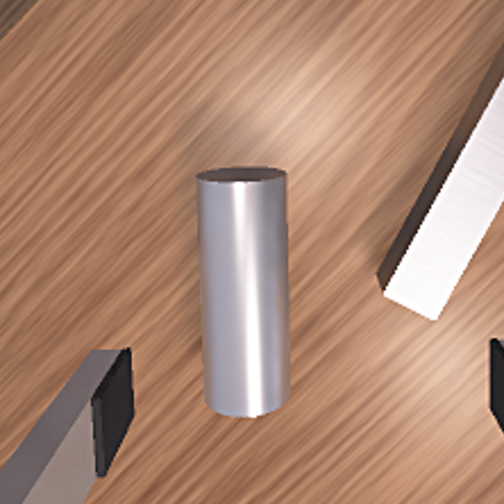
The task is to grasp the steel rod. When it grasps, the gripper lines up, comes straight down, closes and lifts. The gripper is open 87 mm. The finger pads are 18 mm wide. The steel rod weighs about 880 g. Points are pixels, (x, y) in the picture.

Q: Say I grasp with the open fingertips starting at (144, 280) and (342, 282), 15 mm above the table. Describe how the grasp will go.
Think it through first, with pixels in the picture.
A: Way in: clear.
The fingers overlap it by 24 mm from their tips.
Width at the pads: 38 mm
Once gripped, the pads press on it head-on.
Weight: about 880 g
Center of mass: (244, 285), 0 mm horizontally from the middle of where it's gripped
The pads can hold that.
Answer: It's held firmly, and lifts cleanly.
